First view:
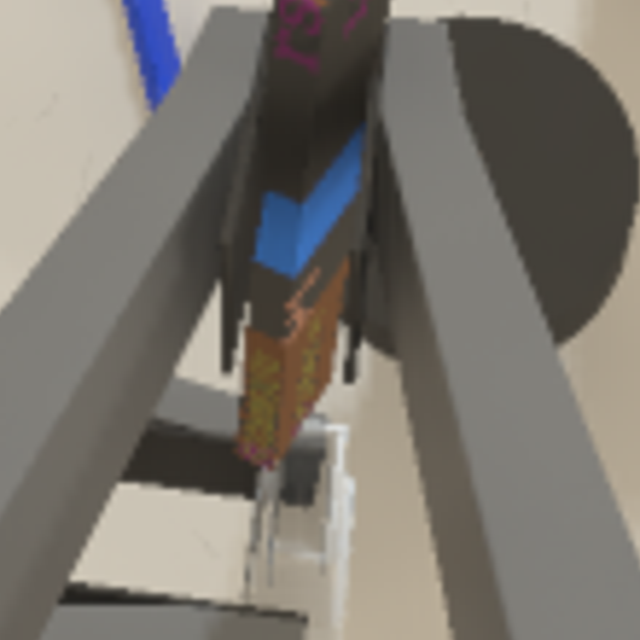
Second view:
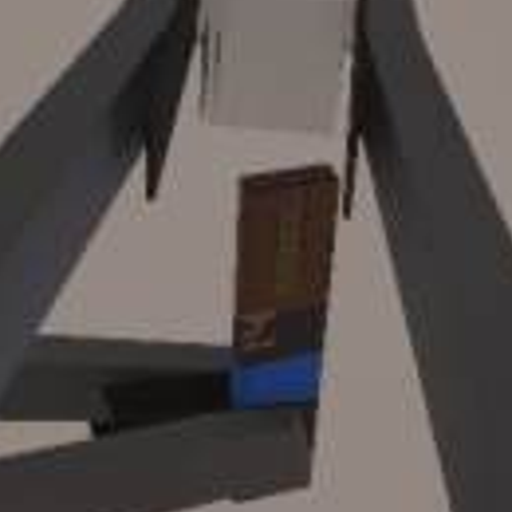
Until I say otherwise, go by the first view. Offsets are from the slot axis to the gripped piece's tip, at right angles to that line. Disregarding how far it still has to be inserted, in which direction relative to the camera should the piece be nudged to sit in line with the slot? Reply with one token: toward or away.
toward
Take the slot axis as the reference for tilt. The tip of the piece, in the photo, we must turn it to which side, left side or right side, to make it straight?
right
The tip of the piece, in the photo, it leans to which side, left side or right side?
left
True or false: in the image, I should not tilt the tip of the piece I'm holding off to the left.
True
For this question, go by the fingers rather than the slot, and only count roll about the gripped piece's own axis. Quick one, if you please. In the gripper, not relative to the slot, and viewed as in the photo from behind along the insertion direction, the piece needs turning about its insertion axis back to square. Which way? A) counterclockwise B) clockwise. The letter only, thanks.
A
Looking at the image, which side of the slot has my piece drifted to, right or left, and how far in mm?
Left, 2.3 mm
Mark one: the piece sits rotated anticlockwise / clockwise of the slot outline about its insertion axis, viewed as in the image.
clockwise
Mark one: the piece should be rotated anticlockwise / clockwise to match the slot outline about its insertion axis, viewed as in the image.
anticlockwise
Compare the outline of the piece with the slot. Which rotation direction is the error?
Clockwise
